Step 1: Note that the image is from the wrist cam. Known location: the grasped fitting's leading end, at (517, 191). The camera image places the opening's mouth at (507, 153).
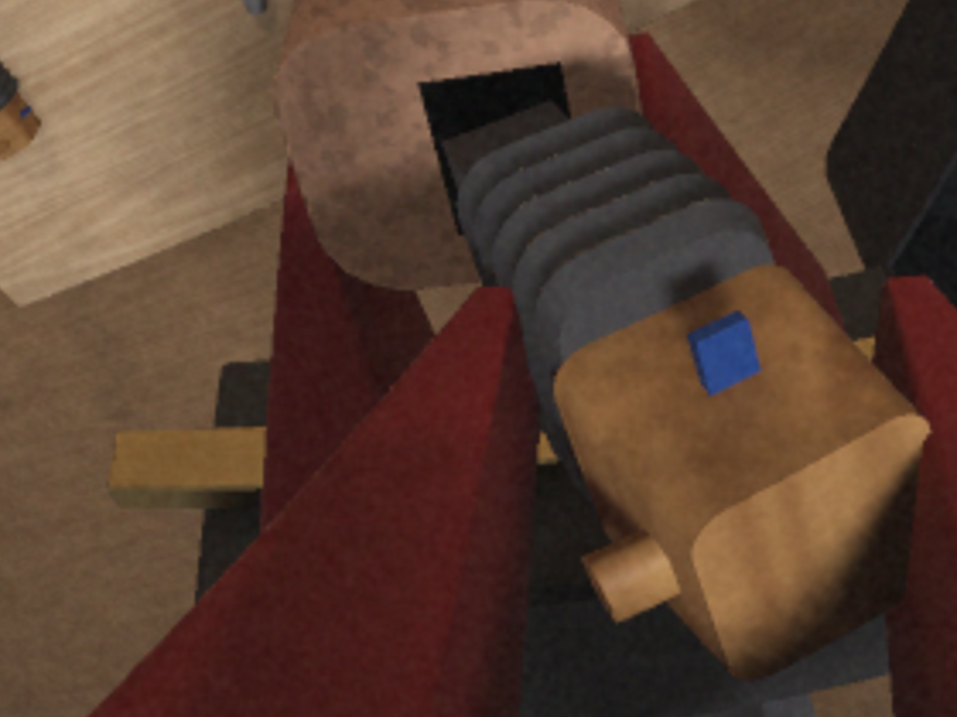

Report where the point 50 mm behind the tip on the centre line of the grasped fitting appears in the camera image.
(807, 532)

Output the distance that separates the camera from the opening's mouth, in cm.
11.7 cm

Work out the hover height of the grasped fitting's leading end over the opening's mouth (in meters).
0.0027 m

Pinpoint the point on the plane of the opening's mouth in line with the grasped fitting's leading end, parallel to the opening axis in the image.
(516, 173)

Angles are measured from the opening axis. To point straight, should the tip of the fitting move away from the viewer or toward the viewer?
toward

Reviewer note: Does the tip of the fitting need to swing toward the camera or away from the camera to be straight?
The tip needs to swing 11° toward the camera.

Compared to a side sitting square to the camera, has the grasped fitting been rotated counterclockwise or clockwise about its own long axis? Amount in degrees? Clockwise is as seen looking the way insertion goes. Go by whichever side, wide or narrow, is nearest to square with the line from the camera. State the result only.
clockwise, 17°

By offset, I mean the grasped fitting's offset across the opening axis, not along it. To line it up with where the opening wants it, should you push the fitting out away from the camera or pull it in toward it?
Pull in

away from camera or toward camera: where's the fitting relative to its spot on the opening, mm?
away from camera, 2.5 mm

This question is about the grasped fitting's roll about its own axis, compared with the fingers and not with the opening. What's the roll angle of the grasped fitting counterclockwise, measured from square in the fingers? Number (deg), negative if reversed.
11

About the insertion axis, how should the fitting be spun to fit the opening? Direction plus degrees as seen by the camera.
CW 3°

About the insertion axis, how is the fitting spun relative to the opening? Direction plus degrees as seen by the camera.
CCW 3°

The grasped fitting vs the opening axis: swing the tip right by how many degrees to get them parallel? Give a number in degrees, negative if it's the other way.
17

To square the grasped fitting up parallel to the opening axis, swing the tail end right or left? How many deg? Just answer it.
left, 17°

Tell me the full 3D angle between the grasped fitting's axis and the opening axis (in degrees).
20°
